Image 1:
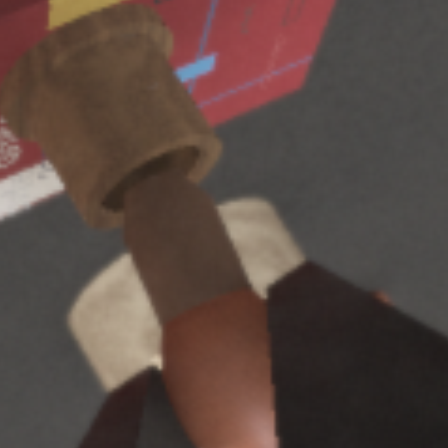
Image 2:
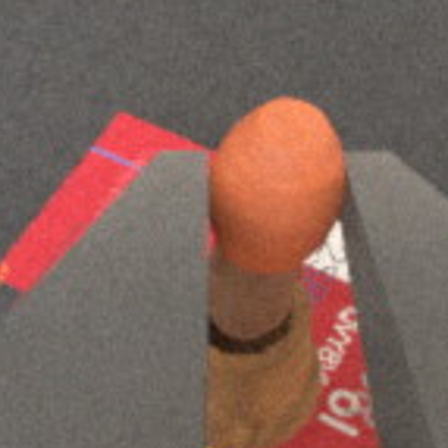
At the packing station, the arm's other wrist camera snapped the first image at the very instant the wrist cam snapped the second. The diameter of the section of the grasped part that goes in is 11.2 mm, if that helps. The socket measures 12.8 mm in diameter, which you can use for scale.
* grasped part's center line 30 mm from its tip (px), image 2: (284, 158)
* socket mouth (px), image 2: (241, 309)
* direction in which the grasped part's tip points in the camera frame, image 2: [-0.16, 0.70, 0.69]
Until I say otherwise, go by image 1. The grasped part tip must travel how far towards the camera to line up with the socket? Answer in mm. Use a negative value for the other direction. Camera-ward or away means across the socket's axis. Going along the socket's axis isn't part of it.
-2
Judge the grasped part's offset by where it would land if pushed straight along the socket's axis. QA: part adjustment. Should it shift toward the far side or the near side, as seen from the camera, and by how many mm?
Far side, 2 mm
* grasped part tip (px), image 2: (241, 316)
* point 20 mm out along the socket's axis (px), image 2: (243, 215)
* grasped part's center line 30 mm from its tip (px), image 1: (258, 426)
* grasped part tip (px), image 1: (153, 184)
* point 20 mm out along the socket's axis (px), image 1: (243, 326)
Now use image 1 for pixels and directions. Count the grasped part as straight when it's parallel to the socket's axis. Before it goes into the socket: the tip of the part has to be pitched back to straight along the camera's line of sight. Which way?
Away from the lens
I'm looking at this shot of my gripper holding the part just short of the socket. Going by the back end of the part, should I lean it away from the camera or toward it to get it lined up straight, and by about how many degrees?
Toward the camera, 5°
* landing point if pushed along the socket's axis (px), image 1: (150, 179)
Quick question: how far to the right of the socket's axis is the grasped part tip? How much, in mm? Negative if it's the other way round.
0
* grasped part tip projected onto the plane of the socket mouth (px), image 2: (241, 319)
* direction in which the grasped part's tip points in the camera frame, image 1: [-0.39, -0.89, 0.22]
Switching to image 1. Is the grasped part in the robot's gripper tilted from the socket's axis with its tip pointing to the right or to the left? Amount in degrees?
right, 8 degrees
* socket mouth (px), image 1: (153, 183)
